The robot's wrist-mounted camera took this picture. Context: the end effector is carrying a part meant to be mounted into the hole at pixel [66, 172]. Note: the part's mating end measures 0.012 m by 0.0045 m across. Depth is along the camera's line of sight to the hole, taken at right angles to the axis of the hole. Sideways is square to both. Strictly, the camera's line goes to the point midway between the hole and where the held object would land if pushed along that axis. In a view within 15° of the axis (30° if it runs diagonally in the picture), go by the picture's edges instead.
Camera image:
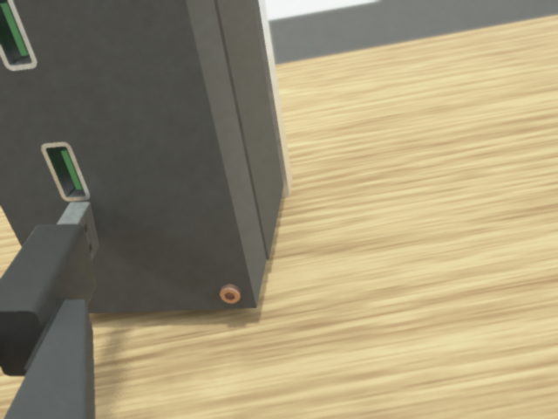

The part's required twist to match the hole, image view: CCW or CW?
CCW
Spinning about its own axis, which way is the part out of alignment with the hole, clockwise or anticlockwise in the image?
It's out clockwise.
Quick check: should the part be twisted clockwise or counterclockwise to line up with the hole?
counterclockwise
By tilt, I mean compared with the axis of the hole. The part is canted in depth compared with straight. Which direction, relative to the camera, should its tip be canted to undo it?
Toward the camera
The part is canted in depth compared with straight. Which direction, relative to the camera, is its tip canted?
Away from the camera
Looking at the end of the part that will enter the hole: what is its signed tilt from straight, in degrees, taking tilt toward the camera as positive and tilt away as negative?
-6°
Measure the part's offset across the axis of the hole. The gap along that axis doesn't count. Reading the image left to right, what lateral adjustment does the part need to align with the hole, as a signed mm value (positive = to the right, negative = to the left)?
-10.1 mm
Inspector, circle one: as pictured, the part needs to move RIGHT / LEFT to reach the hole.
Left
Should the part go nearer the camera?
Yes
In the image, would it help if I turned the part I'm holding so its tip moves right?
Yes
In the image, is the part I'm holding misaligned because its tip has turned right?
No
